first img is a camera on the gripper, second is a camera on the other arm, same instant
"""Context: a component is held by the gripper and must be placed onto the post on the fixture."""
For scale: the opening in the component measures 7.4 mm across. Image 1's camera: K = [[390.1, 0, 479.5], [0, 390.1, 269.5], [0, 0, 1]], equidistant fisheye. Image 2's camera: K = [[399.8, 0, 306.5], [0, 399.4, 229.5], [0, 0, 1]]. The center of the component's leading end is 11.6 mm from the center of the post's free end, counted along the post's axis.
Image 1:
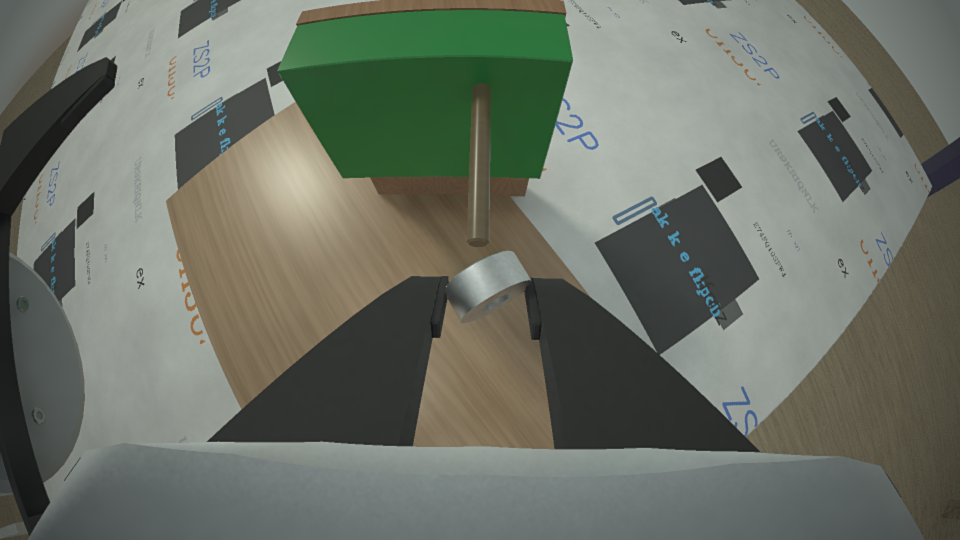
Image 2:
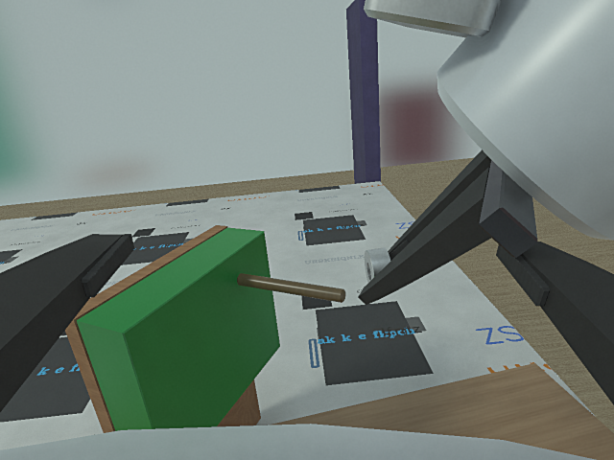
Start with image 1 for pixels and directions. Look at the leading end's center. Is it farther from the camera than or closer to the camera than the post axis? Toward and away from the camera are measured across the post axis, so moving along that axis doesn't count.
Closer
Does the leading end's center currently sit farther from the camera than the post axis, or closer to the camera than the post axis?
Closer
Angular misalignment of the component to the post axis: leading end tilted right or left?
Left
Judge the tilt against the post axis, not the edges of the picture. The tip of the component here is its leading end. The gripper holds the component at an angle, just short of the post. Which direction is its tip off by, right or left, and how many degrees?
Left, 30 degrees
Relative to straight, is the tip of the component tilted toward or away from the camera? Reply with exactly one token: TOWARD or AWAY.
AWAY
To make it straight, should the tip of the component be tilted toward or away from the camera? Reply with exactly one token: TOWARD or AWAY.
TOWARD
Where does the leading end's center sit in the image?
[479, 272]
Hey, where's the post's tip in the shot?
[477, 244]
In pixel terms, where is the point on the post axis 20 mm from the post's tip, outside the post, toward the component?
[476, 319]
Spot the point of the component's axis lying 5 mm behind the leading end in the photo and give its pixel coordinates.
[490, 291]
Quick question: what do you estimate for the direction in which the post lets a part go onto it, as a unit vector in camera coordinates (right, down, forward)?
[0.02, -0.96, 0.27]
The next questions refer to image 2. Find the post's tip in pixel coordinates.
[343, 296]
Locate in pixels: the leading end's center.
[369, 271]
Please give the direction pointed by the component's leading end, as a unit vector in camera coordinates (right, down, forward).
[-0.99, 0.14, -0.03]
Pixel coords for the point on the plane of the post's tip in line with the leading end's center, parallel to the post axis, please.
[342, 268]
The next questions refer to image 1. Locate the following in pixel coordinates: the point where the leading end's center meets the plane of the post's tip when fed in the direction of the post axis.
[480, 225]
